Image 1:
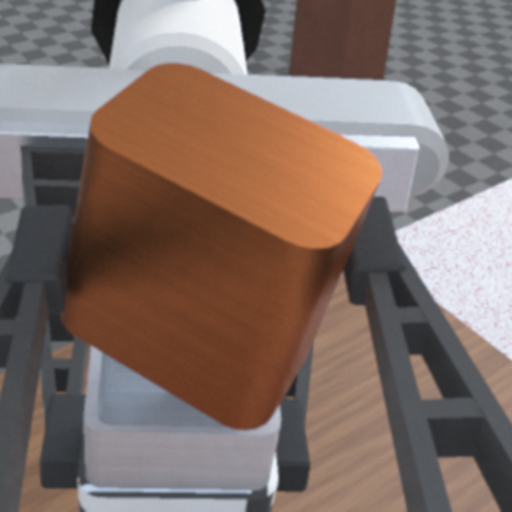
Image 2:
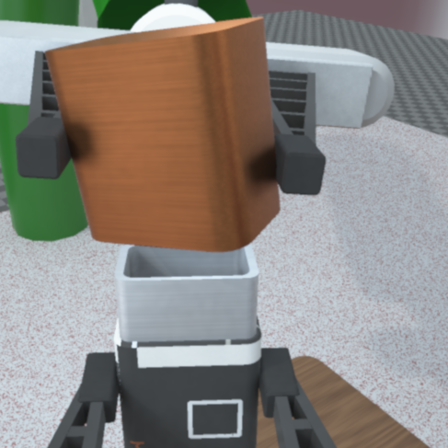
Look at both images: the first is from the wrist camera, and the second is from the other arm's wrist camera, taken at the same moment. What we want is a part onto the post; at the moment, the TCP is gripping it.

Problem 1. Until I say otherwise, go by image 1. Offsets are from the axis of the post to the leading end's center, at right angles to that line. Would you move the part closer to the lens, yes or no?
Yes
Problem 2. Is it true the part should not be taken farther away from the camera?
Yes
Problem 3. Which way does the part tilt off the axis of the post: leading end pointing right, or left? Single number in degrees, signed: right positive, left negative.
-8
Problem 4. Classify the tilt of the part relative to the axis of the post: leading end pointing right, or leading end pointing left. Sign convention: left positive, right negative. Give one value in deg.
8
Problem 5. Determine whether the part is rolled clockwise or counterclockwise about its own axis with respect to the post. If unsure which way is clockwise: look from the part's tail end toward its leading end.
Clockwise
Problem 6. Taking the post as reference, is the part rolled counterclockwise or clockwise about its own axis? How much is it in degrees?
Clockwise, 29°
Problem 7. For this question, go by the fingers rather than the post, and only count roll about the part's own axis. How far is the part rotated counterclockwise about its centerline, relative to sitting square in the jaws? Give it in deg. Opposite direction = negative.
-29
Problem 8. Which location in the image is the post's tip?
[183, 381]
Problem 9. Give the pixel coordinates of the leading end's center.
[186, 326]
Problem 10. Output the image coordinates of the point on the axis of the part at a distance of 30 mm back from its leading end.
[230, 172]
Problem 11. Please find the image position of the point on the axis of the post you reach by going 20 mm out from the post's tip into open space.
[190, 289]
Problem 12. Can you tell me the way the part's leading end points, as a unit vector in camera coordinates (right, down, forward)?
[-0.21, 0.80, 0.56]
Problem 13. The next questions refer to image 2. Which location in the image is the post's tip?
[186, 259]
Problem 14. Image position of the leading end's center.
[185, 222]
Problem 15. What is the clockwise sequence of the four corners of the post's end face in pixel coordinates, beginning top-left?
[121, 243], [250, 241], [260, 277], [112, 280]
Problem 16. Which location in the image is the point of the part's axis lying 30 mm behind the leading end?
[158, 62]
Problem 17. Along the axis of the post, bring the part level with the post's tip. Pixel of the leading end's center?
[186, 265]
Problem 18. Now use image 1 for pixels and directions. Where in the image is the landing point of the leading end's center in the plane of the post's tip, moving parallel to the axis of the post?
[183, 367]
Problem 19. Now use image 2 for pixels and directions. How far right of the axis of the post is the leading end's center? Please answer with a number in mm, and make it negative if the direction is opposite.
-0.1
